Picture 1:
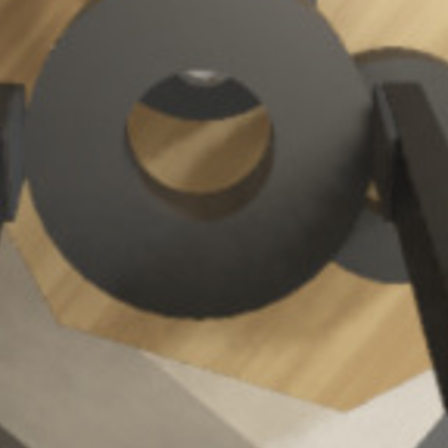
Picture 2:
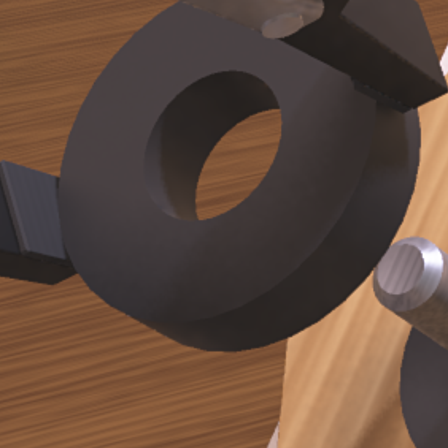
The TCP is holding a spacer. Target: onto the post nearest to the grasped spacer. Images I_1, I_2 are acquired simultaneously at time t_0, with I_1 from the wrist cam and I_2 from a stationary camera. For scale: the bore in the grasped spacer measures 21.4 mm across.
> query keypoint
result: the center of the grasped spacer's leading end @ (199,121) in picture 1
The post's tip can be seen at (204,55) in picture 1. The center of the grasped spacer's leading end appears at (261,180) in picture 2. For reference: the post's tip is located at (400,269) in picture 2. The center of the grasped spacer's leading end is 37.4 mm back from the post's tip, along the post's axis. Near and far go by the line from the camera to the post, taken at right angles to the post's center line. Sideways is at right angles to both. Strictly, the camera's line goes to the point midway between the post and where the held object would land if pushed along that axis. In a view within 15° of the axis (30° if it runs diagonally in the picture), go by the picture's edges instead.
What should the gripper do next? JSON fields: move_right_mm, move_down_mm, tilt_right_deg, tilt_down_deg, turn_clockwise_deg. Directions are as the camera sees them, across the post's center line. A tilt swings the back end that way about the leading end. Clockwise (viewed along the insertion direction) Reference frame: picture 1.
{"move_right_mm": 0.9, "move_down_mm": -1.2, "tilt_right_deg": 0, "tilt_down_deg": 0, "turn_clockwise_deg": 0}
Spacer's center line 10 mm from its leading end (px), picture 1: (199,142)
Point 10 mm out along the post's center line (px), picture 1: (204,69)
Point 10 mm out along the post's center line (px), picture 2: (367,244)
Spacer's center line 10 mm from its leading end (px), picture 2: (220,150)
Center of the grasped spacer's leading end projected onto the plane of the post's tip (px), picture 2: (397,278)
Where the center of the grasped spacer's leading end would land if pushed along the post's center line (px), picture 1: (199,62)
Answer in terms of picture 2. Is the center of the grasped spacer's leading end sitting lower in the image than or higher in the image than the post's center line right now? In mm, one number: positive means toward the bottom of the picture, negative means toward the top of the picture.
1
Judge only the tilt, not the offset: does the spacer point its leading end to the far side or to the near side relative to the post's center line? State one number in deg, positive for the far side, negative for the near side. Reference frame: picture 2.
0
